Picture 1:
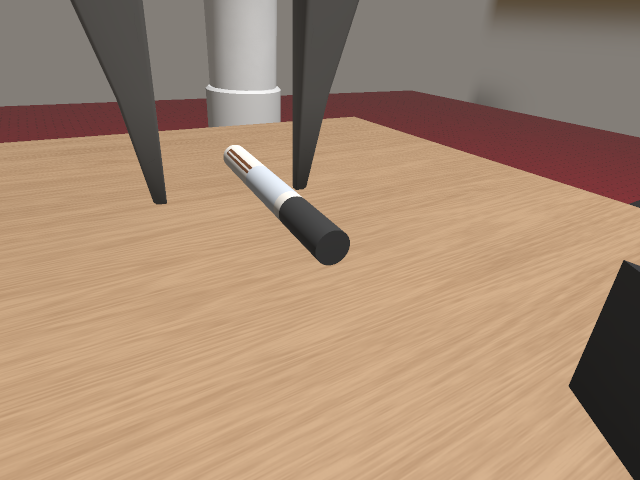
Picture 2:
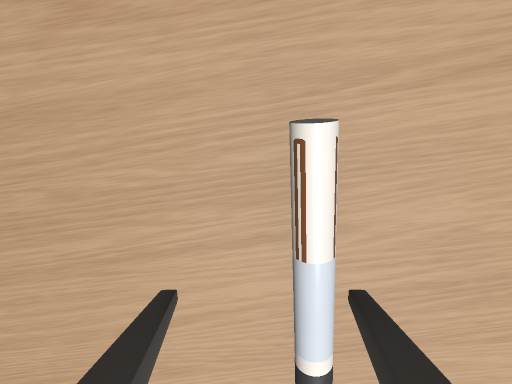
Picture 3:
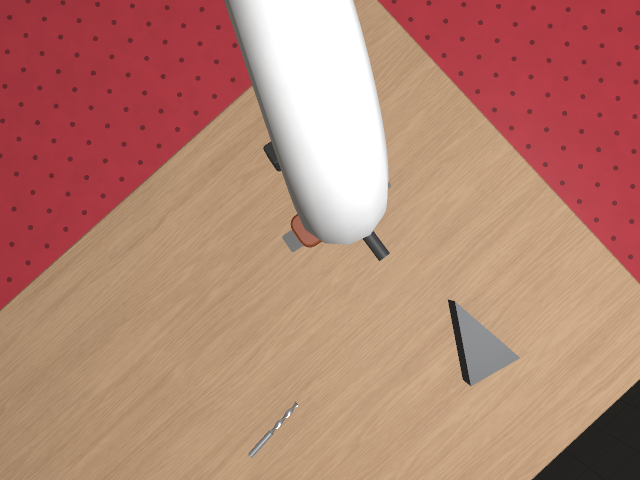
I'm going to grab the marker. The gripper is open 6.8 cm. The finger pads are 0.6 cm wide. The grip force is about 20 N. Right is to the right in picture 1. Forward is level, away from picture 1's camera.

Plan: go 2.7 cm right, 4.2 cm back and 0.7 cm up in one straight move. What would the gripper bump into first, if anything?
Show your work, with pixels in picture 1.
Path of the gripper's tip: [234, 194] to [277, 216]
Height above the table: 0.7 cm to 1.5 cm
Nothing is in the way.
Answer: Nothing
